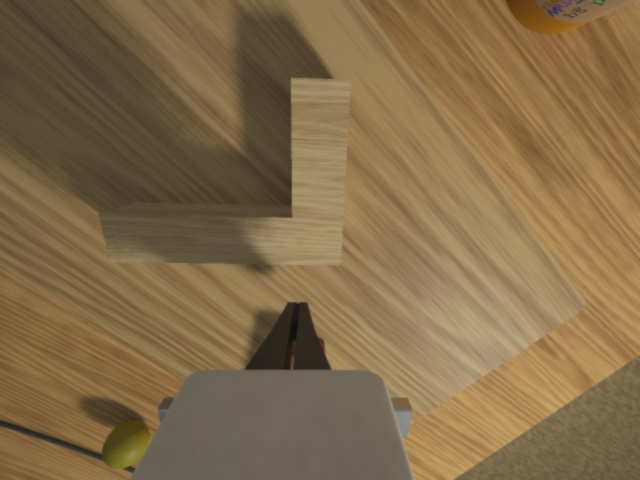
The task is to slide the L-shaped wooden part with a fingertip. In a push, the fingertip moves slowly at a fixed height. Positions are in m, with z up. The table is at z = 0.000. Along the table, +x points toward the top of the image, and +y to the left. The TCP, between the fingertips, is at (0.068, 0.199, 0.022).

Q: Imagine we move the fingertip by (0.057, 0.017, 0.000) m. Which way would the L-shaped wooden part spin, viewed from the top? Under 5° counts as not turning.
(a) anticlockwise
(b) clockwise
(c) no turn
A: c

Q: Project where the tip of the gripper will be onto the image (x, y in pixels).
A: (264, 225)

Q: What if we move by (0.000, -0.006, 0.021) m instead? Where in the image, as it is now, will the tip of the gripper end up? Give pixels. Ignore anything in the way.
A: (306, 332)
